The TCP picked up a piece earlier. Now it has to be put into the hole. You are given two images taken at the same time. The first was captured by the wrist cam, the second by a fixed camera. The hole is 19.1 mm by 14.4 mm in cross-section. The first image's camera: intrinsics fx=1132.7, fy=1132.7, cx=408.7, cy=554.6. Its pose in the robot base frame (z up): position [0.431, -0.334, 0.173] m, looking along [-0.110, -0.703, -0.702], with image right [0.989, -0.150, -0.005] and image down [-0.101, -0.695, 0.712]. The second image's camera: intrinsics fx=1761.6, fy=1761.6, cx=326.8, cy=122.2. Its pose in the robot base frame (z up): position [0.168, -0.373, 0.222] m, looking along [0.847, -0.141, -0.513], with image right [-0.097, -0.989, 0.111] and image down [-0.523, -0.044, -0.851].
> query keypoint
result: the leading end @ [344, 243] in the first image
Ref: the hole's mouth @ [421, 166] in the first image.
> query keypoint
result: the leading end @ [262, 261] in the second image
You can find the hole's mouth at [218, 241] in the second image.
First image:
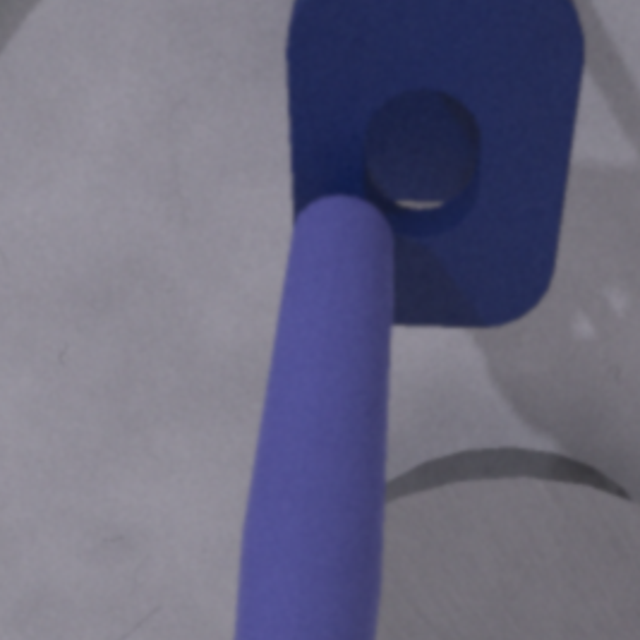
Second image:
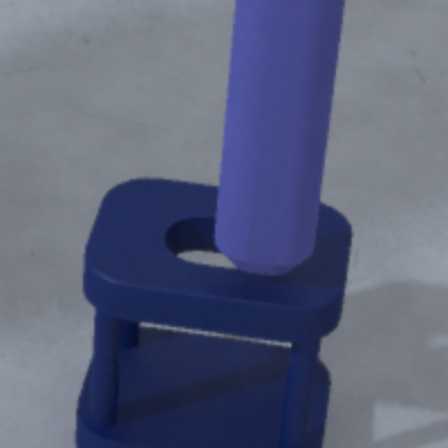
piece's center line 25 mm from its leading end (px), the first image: [333, 361]
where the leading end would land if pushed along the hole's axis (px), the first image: [346, 228]

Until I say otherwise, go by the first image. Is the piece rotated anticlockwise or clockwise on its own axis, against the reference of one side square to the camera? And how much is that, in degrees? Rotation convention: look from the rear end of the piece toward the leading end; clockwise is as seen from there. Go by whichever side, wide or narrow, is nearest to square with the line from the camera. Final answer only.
7 degrees anticlockwise

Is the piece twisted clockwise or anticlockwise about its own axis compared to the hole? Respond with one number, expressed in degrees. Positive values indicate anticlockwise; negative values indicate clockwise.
2

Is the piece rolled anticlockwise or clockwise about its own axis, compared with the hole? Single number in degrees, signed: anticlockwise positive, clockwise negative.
2
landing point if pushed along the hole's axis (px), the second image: [260, 279]
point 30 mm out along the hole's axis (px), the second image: [232, 95]
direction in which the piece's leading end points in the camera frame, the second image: [-0.11, 0.85, 0.52]

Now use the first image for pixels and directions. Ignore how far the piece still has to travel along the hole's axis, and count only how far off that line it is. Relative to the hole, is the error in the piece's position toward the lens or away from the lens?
Away from the lens

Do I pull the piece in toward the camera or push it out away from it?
Pull it in toward the camera, 9 mm.

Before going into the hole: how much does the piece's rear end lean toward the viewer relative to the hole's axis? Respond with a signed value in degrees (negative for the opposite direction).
0
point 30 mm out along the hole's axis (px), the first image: [422, 303]
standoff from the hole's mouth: 4 mm

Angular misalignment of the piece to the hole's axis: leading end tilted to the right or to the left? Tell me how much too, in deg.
0 degrees

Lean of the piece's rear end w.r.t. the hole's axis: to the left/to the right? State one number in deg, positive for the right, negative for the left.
0
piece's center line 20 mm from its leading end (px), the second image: [272, 163]
